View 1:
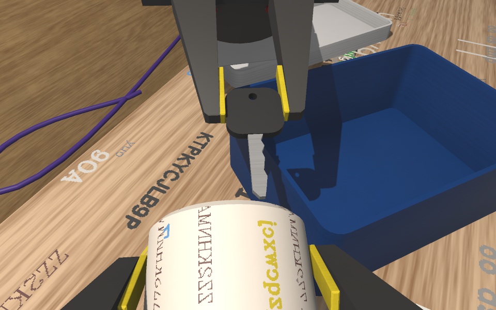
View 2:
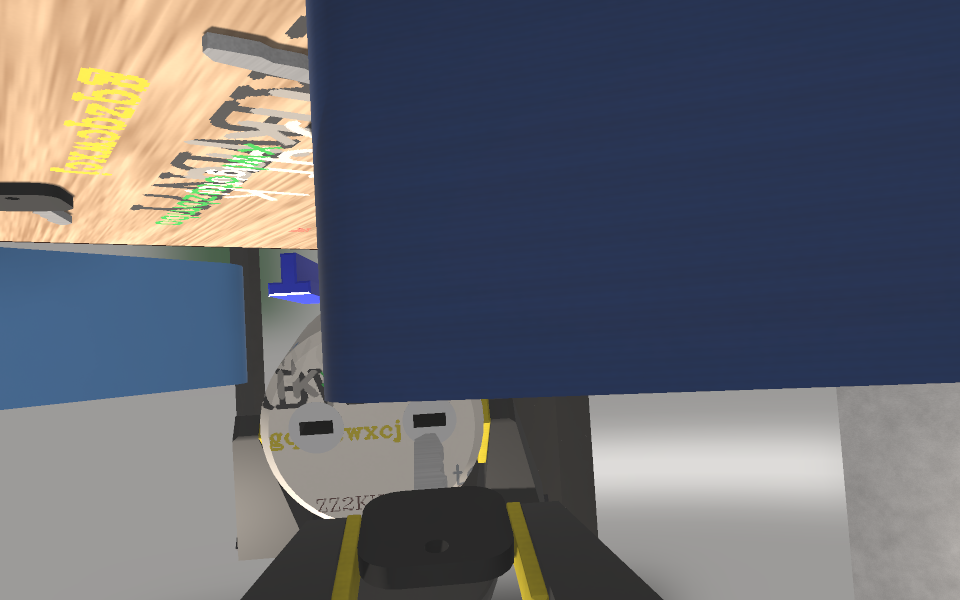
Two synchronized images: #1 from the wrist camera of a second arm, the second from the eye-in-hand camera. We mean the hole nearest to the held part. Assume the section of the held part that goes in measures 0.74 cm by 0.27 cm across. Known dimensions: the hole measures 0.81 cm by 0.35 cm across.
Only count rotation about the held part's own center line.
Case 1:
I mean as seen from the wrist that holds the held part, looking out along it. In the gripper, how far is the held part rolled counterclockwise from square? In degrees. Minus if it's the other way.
0
